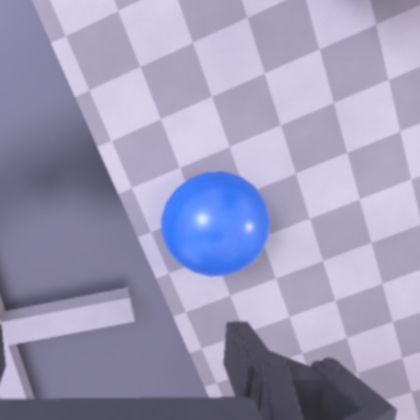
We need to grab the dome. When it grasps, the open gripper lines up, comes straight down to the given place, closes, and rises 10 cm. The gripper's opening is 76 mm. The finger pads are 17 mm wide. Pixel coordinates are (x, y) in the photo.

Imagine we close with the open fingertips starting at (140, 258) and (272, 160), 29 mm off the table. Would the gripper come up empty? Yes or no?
Yes
